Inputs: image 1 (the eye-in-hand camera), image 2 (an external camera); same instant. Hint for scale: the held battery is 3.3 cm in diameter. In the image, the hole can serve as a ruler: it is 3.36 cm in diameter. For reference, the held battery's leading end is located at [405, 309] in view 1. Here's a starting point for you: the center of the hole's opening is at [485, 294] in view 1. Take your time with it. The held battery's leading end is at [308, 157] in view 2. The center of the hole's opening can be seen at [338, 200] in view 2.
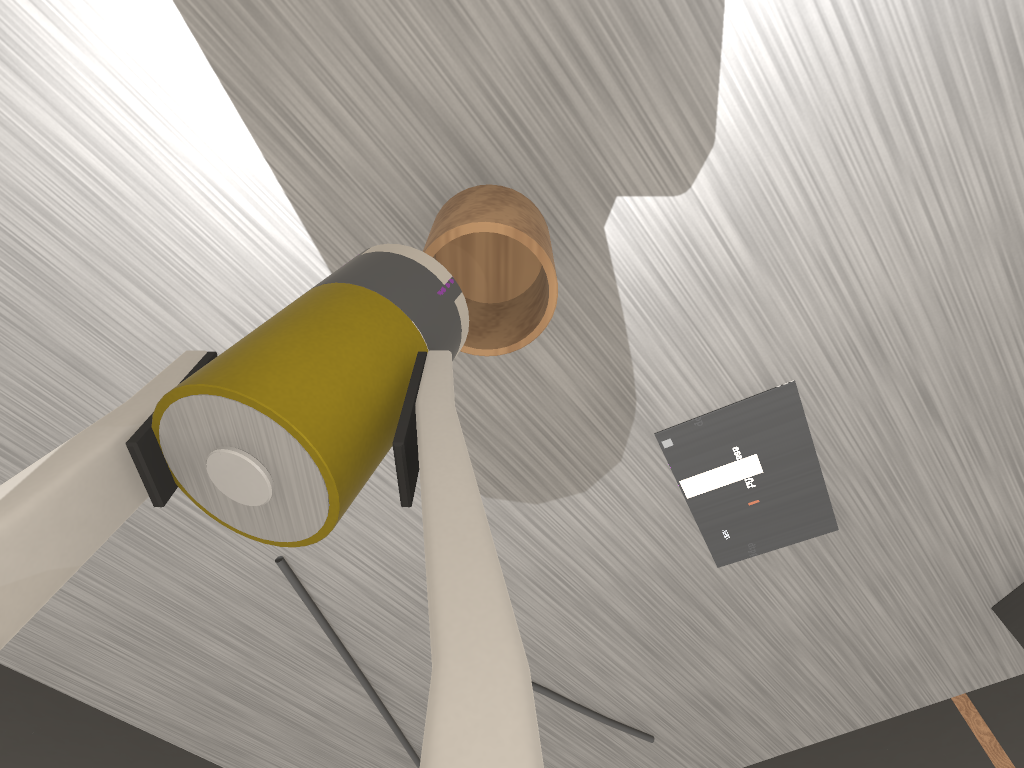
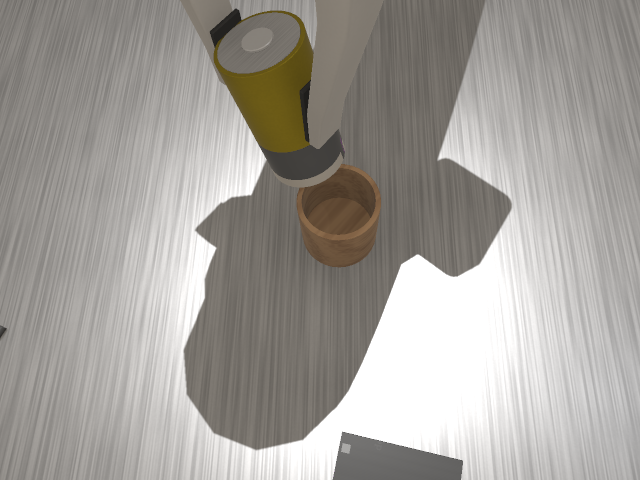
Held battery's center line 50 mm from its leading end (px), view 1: [283, 432]
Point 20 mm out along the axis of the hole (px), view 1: [482, 328]
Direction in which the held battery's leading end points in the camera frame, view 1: [0.27, -0.53, 0.81]
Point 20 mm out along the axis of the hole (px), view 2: [338, 179]
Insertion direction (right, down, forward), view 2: [0.04, 0.37, 0.93]
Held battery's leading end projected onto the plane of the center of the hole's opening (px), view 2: [310, 173]
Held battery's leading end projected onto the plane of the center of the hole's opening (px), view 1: [413, 285]

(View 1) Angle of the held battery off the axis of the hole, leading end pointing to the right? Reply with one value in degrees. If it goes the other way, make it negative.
+15

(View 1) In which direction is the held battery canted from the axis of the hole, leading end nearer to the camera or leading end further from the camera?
Nearer

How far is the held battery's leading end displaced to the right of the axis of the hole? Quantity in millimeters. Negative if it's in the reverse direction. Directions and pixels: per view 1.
-18.9

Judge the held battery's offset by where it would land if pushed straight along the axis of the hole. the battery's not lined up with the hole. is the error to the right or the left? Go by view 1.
to the left

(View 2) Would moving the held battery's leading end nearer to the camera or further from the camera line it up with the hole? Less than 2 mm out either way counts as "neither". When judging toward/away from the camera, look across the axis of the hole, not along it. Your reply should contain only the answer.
Nearer

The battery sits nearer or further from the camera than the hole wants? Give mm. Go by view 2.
Further, 14.7 mm.
